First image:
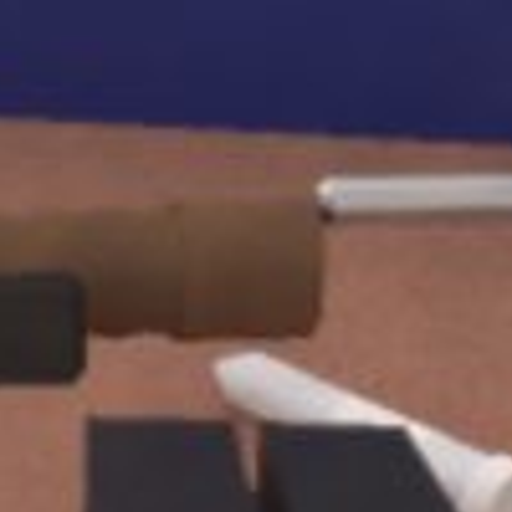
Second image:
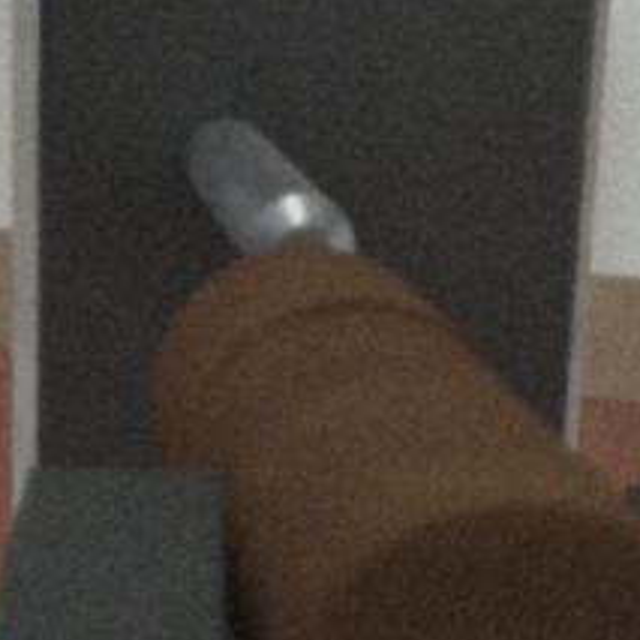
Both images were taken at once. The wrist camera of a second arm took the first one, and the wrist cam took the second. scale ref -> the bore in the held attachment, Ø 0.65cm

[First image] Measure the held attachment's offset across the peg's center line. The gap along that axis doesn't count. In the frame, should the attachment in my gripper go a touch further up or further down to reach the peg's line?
up
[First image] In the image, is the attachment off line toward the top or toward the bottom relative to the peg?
Toward the bottom
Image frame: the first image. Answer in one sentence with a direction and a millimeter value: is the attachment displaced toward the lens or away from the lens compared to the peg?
It is displaced 2 mm away from the lens.
